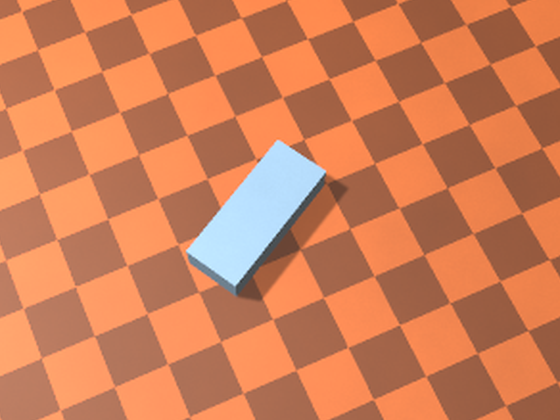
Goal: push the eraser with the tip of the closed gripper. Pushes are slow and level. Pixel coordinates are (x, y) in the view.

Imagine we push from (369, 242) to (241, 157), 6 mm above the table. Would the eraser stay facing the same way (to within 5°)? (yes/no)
no
